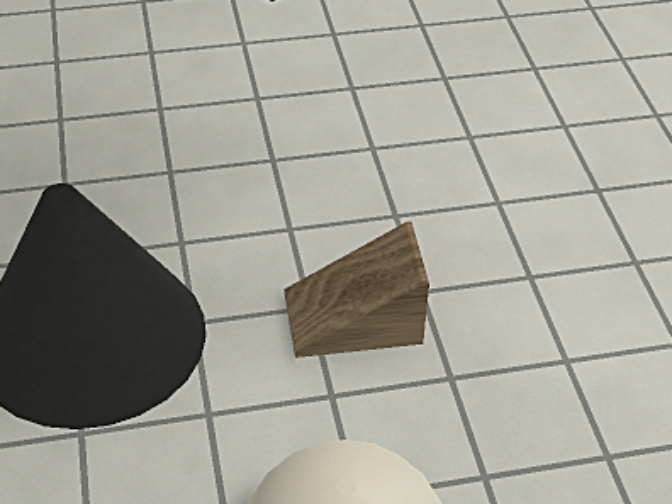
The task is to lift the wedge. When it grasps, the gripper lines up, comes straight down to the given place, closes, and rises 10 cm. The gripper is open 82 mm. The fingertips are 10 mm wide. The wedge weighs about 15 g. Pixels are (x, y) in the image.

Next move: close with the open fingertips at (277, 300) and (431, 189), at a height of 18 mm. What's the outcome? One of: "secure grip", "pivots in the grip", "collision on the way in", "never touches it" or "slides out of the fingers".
slides out of the fingers
